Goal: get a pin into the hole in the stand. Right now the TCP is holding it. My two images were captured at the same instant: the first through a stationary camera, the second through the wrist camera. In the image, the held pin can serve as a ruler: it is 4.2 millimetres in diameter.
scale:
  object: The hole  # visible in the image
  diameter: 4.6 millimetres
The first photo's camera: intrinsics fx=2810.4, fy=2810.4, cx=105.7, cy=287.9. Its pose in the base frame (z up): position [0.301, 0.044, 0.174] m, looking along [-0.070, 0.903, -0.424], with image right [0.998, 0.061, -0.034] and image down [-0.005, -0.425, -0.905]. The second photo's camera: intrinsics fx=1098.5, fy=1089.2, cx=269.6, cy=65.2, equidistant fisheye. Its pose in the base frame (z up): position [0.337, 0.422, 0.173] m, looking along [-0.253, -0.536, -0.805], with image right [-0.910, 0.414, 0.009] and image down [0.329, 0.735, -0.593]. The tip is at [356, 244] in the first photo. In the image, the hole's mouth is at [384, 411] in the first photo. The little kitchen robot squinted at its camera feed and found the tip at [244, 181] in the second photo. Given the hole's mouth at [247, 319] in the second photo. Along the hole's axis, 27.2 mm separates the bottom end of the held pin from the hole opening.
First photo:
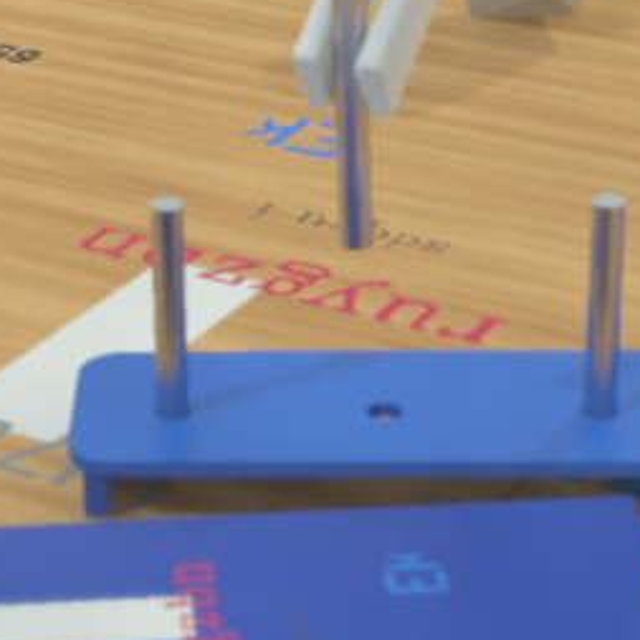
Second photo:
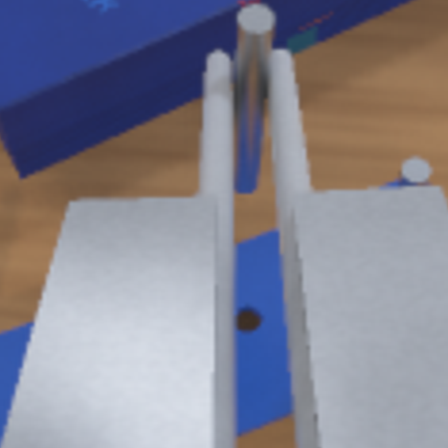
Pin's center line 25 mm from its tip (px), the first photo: [349, 42]
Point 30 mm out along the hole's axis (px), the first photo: [386, 191]
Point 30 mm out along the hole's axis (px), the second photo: [245, 233]
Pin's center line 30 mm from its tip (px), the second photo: [253, 60]
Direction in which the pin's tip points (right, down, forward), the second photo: [-0.06, 0.58, 0.82]
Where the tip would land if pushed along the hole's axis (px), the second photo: [246, 264]
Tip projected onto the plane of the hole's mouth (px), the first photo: [355, 446]

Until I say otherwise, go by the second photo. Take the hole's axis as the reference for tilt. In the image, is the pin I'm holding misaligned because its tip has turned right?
No

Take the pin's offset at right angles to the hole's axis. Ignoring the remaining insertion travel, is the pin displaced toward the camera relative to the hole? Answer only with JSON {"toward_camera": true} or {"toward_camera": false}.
{"toward_camera": false}

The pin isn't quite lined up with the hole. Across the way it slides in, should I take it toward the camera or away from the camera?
toward

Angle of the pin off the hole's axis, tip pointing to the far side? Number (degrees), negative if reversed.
1

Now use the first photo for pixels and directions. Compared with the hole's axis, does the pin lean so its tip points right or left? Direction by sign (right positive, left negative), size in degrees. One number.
2

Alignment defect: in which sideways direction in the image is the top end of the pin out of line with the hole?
Left

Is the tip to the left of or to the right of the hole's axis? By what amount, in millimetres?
Left, 3.6 mm

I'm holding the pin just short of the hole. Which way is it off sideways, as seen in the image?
Left.
